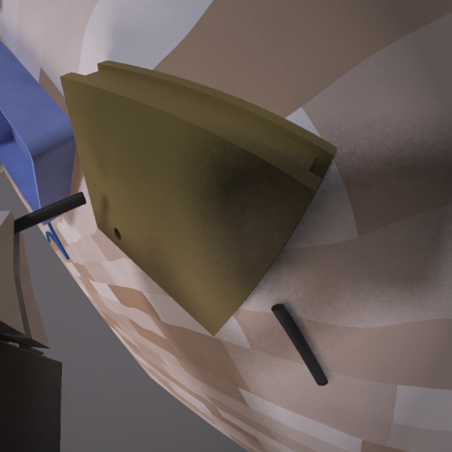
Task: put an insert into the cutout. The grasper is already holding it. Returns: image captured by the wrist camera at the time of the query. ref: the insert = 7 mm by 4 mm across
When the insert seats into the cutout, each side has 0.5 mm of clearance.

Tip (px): (84, 197)
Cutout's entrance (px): (117, 234)
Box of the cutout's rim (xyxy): [114, 228, 120, 239]
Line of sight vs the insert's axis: 88°
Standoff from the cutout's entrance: 9.7 mm
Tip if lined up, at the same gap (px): (101, 245)
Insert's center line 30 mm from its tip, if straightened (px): (21, 238)
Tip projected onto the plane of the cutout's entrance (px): (103, 185)
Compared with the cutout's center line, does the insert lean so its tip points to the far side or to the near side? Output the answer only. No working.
Near side
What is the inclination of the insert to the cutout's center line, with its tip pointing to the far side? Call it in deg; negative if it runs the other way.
-14
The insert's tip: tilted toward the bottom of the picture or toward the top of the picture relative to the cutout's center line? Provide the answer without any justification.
Down
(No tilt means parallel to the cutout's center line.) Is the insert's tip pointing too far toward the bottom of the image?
Yes
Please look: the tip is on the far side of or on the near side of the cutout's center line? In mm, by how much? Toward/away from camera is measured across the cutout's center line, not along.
Near side, 20.5 mm
